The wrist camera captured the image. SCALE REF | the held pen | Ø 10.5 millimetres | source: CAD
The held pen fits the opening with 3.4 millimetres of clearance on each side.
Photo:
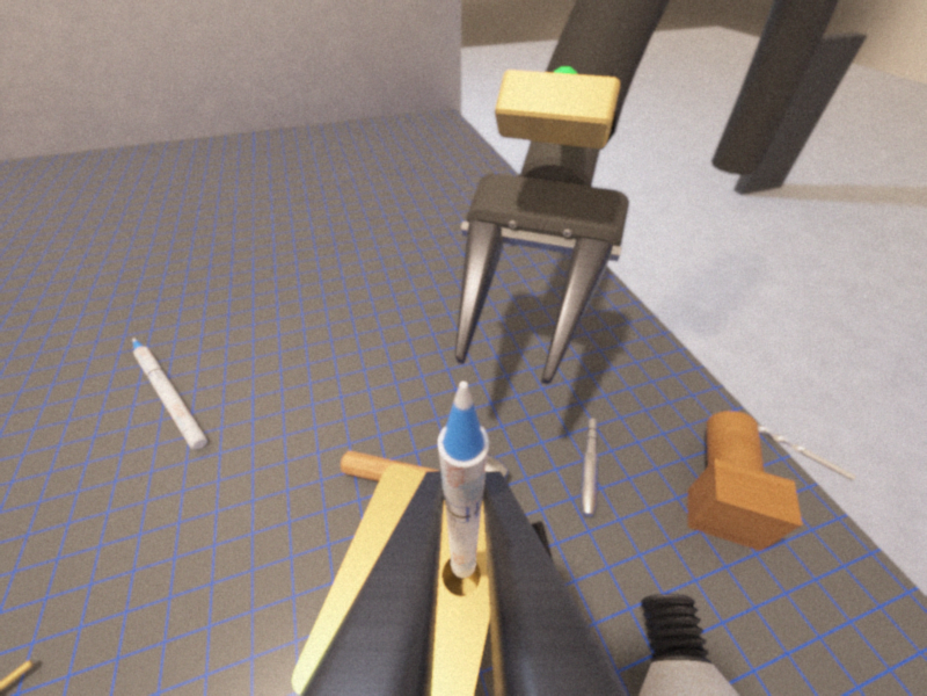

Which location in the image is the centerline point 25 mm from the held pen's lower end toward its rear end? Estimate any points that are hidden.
(463,551)
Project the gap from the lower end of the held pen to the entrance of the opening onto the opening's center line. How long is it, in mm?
Hard to tell from nearly end-on: probably 0 to 13 mm. A look from the side would settle it.
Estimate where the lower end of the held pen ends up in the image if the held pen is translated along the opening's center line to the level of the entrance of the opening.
(463,566)
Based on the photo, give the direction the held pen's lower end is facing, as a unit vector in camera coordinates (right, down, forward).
[0.00, 0.61, 0.79]
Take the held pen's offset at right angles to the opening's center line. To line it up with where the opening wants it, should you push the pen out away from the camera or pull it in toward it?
Pull in
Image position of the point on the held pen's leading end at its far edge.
(463,554)
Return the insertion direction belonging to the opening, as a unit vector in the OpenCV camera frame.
[0.00, 0.68, 0.73]
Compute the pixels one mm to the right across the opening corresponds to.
2.3
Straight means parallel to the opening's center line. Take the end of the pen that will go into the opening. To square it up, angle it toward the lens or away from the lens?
Toward the lens
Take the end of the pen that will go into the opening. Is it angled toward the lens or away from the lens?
Away from the lens
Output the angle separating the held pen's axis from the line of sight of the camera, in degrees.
11
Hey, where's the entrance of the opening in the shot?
(461,574)
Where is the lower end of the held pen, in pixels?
(463,564)
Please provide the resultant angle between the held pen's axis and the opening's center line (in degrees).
5
